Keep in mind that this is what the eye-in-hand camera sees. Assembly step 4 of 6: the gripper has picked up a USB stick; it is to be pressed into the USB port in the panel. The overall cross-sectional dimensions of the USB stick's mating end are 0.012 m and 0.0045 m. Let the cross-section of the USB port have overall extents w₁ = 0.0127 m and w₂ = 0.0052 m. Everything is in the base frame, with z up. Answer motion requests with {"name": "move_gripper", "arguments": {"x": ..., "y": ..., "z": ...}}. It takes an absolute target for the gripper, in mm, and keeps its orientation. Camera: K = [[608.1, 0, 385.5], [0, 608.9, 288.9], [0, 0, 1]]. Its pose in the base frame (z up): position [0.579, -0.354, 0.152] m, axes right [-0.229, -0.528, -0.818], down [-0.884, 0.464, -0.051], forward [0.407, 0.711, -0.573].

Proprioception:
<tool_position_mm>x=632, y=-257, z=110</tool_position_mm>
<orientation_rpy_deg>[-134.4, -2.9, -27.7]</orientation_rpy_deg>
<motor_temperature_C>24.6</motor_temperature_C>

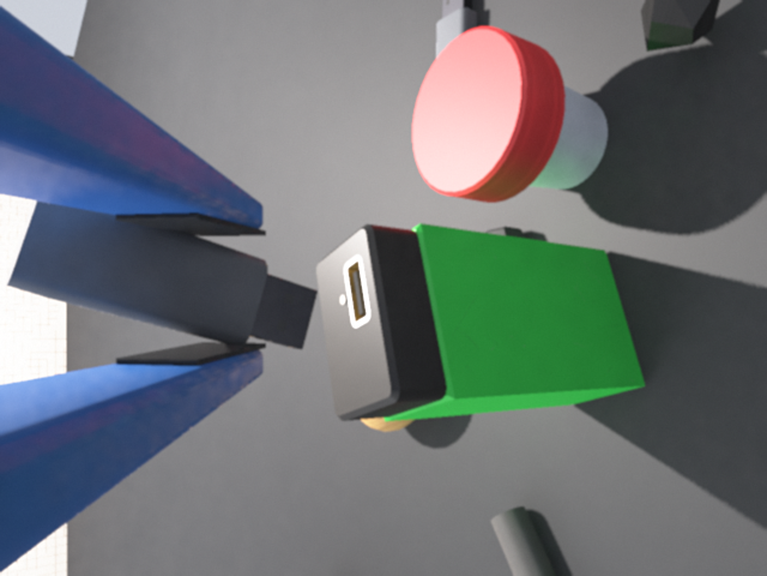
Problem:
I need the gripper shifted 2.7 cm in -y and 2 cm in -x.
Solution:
{"name": "move_gripper", "arguments": {"x": 612, "y": -284, "z": 110}}

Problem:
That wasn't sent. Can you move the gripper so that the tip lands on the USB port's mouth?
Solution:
{"name": "move_gripper", "arguments": {"x": 638, "y": -258, "z": 97}}
